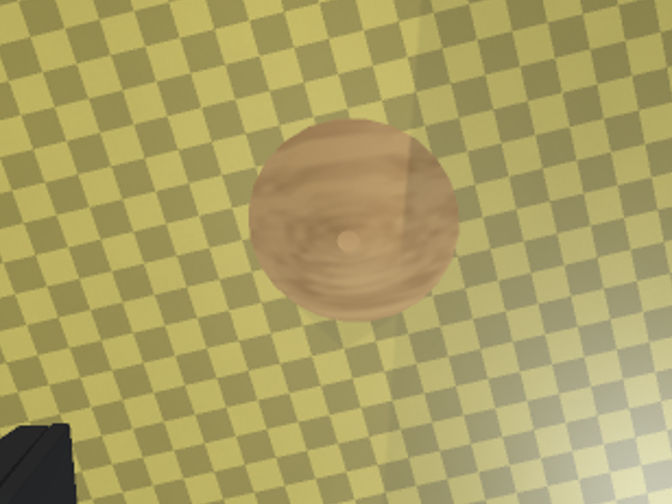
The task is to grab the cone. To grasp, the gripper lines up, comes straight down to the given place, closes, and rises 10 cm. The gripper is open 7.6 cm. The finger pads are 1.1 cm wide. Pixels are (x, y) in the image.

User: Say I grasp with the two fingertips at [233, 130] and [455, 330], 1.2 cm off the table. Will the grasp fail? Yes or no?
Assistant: Yes
